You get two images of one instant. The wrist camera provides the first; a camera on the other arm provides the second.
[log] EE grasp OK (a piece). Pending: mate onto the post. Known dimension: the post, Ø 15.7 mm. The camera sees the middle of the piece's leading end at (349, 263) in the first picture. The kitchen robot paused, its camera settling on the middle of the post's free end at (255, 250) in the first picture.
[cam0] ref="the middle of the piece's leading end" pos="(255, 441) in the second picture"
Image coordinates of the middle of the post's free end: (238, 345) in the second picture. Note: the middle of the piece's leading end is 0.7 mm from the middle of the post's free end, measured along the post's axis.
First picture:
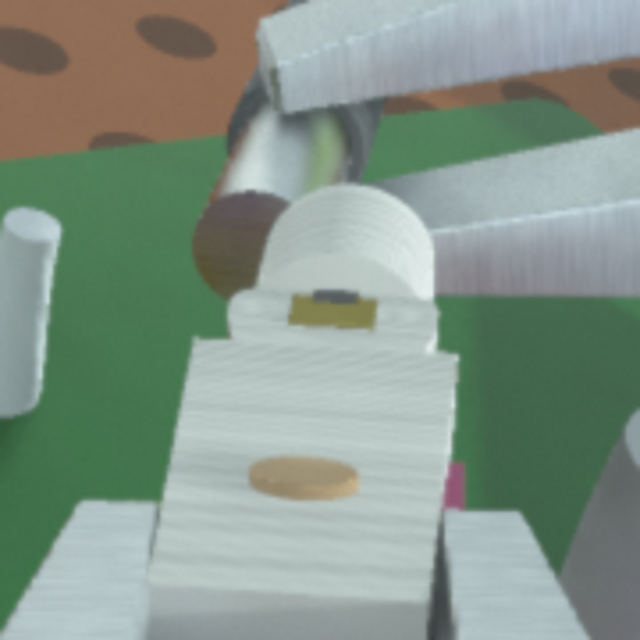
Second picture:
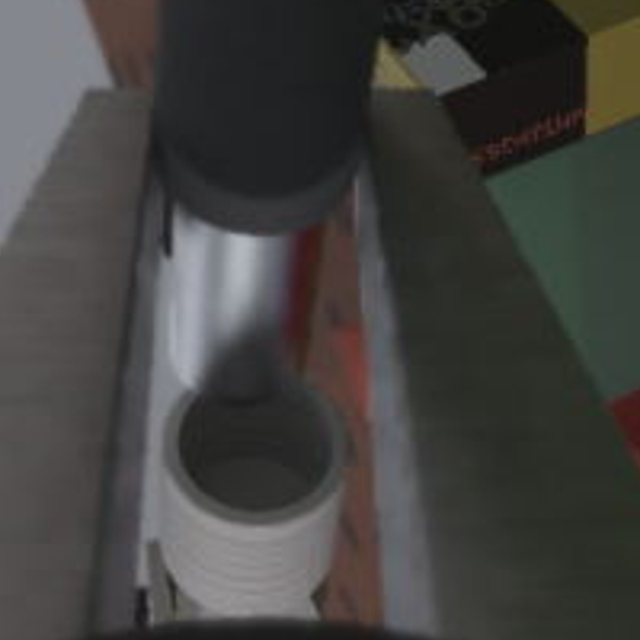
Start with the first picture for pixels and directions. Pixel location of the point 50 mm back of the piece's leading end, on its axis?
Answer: (317, 475)

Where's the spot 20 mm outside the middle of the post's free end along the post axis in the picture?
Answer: (226, 322)

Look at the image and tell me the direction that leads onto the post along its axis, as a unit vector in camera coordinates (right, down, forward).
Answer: [0.16, -0.51, 0.84]

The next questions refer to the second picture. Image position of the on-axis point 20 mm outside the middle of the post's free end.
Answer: (230, 433)

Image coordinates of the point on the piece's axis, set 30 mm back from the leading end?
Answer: (243, 575)

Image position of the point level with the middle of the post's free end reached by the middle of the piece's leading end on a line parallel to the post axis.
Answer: (256, 438)

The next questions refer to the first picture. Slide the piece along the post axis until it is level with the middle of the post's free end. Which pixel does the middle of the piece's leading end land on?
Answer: (350, 261)

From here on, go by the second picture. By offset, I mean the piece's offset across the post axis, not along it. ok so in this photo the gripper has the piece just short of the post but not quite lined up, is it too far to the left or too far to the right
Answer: too far to the right

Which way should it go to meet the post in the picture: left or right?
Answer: Left

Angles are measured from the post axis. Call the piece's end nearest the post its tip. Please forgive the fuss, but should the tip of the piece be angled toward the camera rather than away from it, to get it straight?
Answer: Yes

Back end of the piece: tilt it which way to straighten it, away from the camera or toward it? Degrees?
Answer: Away from the camera, 3.2°

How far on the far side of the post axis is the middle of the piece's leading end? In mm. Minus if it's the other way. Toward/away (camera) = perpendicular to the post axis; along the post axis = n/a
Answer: -11.3

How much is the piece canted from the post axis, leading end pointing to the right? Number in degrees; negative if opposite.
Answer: -0.8

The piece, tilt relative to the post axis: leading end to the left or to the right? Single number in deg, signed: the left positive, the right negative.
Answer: 0.8

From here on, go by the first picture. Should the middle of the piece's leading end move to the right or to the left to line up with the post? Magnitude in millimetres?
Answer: left, 11.4 mm

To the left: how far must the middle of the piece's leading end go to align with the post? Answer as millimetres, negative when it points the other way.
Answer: 11.4

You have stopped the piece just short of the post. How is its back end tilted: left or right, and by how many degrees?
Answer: Right, 3.2°
